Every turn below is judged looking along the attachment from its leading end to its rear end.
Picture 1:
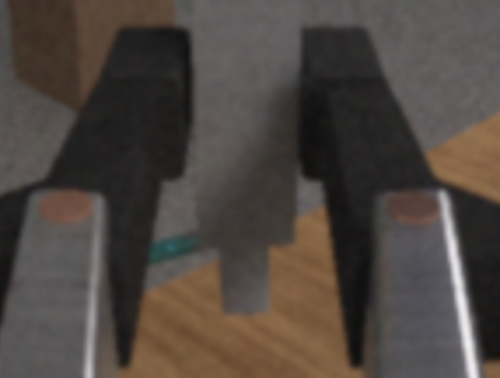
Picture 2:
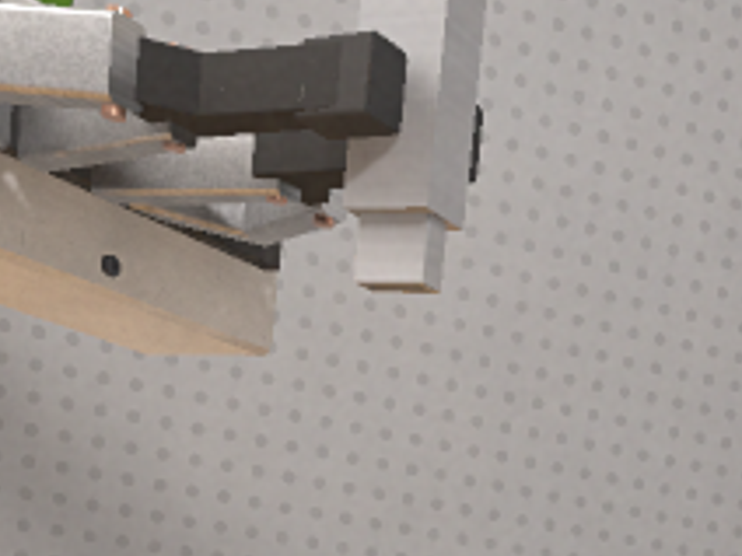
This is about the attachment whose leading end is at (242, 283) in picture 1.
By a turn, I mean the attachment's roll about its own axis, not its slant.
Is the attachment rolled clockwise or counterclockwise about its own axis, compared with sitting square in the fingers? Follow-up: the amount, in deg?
clockwise, 4.5 degrees

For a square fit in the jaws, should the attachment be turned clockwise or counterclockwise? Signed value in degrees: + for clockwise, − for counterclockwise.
-4.5
